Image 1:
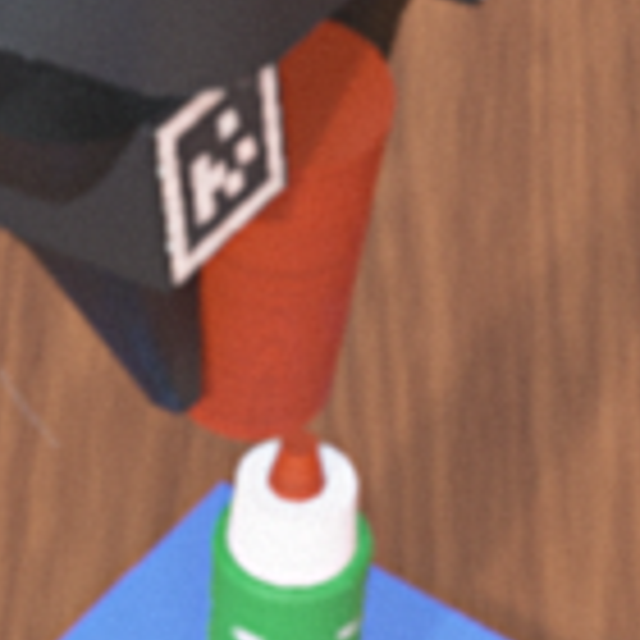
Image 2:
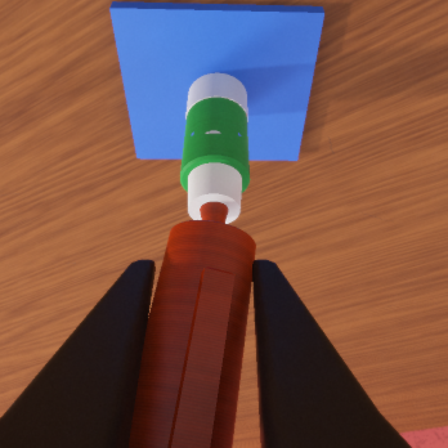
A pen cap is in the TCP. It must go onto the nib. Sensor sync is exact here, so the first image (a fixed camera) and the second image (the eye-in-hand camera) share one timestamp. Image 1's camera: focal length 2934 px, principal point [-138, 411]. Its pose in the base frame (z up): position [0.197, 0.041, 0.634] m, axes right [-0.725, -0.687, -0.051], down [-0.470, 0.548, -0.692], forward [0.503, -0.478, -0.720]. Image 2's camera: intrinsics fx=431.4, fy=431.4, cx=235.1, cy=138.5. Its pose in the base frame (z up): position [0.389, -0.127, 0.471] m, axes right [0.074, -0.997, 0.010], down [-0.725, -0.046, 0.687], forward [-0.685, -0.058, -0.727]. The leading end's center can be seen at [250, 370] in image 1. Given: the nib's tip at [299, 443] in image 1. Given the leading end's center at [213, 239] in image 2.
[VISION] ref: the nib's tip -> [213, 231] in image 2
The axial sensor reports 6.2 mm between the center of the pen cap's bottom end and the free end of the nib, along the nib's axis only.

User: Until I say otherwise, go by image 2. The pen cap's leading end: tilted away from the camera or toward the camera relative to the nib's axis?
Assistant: Toward
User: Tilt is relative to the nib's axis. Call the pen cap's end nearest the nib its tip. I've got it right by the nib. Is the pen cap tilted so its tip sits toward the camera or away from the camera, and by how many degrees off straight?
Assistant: Tip toward the camera, 10°
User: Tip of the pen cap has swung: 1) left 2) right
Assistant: 2
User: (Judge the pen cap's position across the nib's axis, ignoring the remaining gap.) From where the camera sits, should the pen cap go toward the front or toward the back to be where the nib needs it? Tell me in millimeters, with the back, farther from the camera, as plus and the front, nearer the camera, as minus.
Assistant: +6.5 mm
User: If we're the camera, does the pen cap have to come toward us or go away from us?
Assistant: away from us
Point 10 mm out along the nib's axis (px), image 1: [305, 373]
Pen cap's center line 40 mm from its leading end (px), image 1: [292, 129]
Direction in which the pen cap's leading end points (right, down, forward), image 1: [0.02, 0.52, 0.85]
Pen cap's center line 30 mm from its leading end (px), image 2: [178, 424]
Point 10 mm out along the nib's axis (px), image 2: [212, 274]
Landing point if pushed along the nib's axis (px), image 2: [213, 213]
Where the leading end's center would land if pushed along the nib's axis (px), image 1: [247, 413]
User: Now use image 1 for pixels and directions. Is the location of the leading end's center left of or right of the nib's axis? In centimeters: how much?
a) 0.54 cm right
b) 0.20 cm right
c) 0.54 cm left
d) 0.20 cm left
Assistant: c
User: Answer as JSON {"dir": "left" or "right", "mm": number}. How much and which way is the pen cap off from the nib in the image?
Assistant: {"dir": "left", "mm": 5.4}
